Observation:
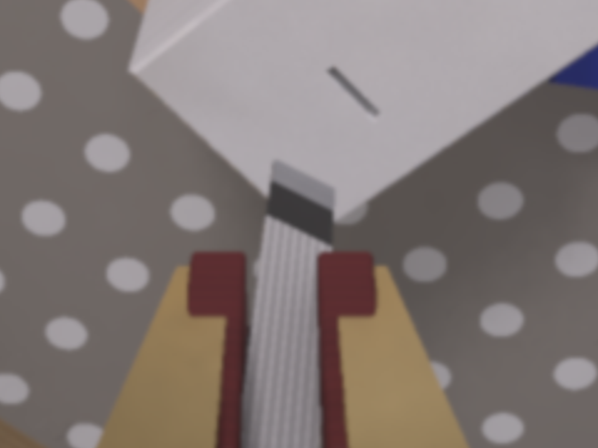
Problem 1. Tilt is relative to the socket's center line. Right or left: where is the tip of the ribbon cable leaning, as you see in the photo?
right
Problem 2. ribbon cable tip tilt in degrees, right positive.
3
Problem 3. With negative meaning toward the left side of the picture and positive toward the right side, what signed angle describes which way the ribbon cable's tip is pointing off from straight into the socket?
+3°
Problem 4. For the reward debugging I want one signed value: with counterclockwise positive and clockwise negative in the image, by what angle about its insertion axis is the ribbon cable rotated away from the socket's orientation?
17°
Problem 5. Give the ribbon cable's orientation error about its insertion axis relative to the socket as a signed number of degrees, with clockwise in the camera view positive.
-17°
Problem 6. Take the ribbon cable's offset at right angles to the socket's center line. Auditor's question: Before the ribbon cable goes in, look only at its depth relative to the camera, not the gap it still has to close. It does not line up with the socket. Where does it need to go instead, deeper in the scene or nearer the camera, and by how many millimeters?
Nearer the camera, 6.1 mm
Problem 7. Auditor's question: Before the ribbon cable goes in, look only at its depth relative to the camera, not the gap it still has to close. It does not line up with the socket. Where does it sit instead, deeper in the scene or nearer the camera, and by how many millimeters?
Deeper in the scene, 6.1 mm
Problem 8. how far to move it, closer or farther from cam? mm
closer, 6.1 mm
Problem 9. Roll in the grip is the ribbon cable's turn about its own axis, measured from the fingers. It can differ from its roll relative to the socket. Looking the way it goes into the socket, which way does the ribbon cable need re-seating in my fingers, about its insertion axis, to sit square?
Counterclockwise
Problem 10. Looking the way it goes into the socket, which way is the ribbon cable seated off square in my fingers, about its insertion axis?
Clockwise
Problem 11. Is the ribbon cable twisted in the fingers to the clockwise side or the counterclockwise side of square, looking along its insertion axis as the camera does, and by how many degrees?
the clockwise side, 30 degrees
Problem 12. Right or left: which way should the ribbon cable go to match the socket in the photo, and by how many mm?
Right, 6.7 mm
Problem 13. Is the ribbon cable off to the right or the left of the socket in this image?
The left
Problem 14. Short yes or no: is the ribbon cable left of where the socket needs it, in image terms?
Yes
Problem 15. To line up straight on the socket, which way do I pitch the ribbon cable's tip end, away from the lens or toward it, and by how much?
Away from the lens, 6°
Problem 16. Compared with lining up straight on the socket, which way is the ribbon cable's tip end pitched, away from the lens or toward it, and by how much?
Toward the lens, 6°
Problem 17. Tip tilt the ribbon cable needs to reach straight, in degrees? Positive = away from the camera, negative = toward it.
+6°
